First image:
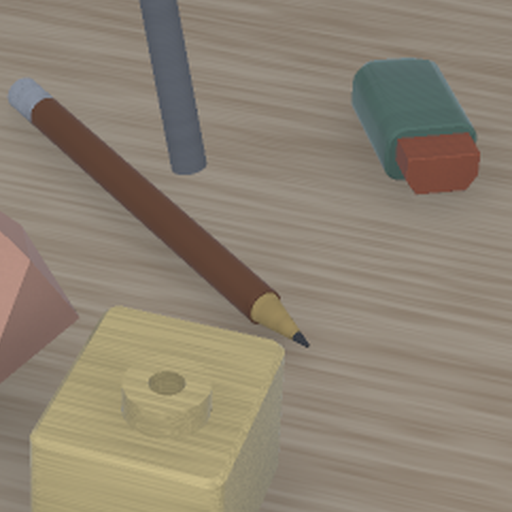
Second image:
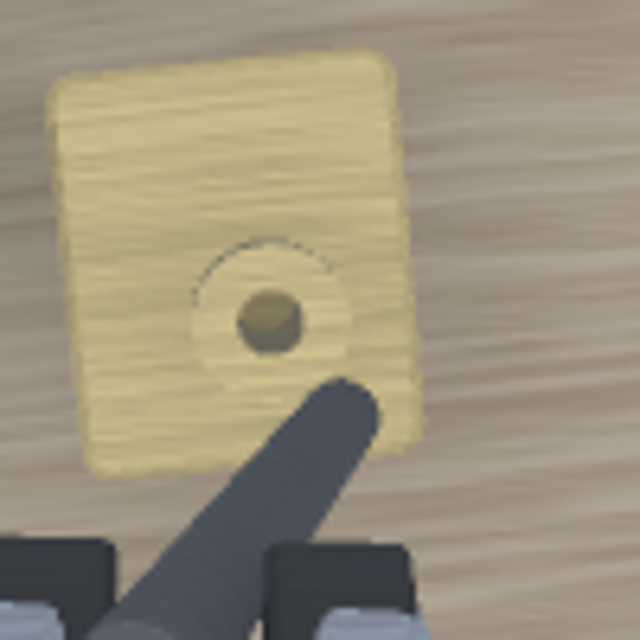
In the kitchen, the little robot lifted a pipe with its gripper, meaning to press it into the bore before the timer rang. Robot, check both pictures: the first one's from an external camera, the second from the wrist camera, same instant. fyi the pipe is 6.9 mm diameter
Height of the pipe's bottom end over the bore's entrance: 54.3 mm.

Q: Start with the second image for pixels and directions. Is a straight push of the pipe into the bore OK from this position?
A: No. Tilt the pipe's tail end 12° right, pivoting on its leading end. Shift the pipe 4 mm left and 1 mm up in the image. Then push it straight in.
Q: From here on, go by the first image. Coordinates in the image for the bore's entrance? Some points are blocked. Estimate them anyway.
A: (166,383)
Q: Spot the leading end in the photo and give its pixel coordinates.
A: (189,166)
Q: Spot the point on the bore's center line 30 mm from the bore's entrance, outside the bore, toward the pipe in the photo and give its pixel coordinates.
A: (170,262)
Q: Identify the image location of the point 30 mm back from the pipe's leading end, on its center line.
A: (162,24)
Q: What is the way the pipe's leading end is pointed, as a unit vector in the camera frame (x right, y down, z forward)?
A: [0.16, 0.91, 0.39]
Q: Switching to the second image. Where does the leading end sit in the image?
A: (341,417)
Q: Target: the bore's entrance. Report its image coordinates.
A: (271,323)
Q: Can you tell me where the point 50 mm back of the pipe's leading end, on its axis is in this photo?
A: (232,560)
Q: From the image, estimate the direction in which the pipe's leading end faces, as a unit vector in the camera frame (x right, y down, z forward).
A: [0.23, -0.26, 0.94]
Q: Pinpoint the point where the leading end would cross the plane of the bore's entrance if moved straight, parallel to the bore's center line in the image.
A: (305,335)
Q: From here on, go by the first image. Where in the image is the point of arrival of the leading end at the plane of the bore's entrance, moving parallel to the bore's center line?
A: (181,392)
